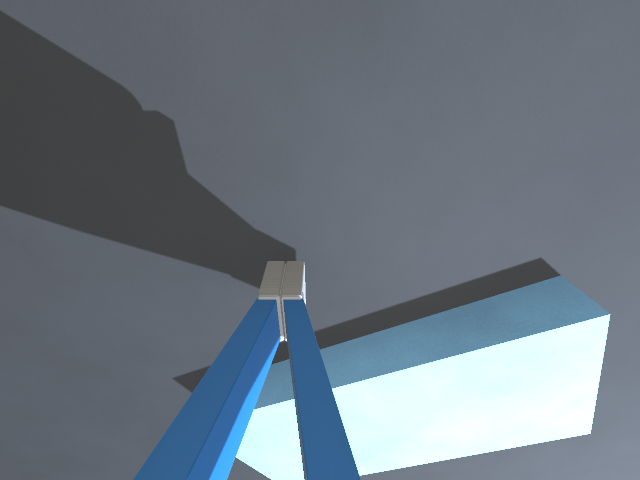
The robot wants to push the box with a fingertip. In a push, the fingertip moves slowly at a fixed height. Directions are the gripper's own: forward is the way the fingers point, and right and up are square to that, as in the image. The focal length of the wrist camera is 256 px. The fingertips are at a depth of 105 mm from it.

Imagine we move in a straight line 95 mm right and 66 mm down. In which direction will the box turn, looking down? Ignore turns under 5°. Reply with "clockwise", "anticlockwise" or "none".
clockwise
